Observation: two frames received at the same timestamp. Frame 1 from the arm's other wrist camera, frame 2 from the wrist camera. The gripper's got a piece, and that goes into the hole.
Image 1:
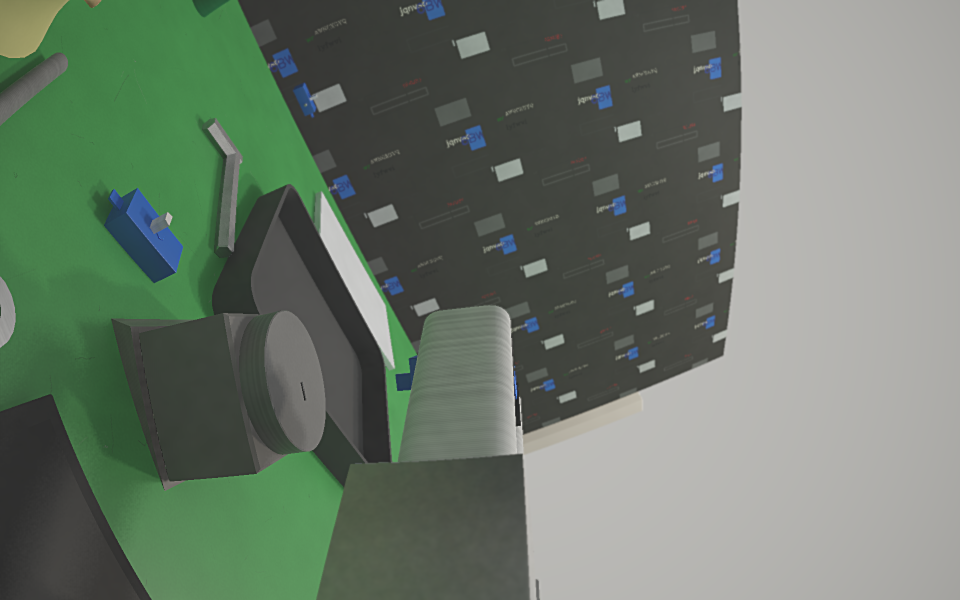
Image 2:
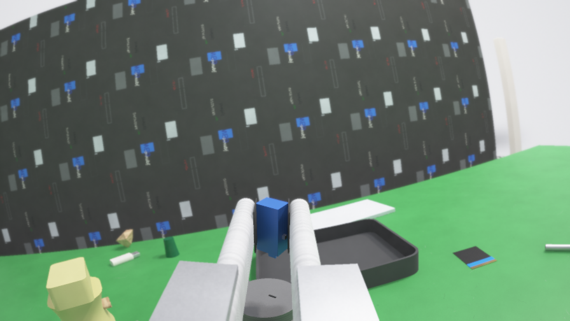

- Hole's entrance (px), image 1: (303, 391)
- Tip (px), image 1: (396, 382)
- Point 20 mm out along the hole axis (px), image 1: (367, 379)
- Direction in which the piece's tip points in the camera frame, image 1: [-0.99, 0.11, 0.09]
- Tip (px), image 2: (272, 256)
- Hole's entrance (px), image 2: (272, 296)
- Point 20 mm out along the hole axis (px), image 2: (270, 268)
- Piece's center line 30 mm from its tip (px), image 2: (272, 208)
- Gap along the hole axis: 28.3 mm
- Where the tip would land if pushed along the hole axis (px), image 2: (274, 297)
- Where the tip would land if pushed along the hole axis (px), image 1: (304, 398)
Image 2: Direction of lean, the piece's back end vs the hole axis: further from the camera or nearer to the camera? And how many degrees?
Nearer, 6 degrees
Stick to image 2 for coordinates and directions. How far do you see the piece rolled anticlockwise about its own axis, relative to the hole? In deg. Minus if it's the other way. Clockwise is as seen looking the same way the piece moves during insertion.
1
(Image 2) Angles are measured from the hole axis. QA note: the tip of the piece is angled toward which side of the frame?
Left
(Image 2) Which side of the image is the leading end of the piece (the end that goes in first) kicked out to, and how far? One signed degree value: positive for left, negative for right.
2°
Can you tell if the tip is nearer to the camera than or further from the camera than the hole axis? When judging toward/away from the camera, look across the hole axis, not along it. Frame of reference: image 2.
Nearer
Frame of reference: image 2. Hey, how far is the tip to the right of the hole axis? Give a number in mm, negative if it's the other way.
1.5
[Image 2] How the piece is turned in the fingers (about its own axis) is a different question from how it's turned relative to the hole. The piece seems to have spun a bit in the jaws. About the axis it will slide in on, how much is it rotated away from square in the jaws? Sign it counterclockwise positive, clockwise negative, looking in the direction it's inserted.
-32°
